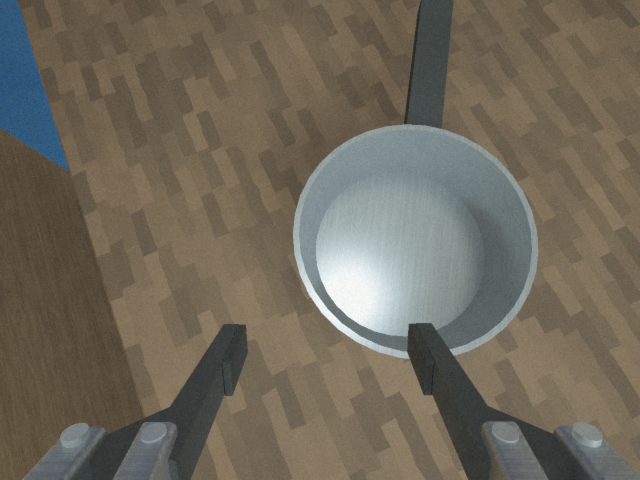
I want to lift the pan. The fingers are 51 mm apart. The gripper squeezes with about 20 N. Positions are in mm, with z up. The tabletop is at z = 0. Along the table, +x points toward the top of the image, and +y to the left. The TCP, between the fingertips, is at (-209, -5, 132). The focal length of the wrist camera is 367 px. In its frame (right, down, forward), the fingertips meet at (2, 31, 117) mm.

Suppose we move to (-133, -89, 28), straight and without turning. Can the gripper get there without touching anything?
No.

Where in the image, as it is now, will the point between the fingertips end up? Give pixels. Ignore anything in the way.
(456, 213)

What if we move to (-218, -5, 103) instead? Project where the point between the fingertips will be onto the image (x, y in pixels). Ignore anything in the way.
(327, 359)

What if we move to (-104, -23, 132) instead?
(370, 58)

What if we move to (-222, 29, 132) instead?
(216, 381)

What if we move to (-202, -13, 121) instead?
(348, 316)
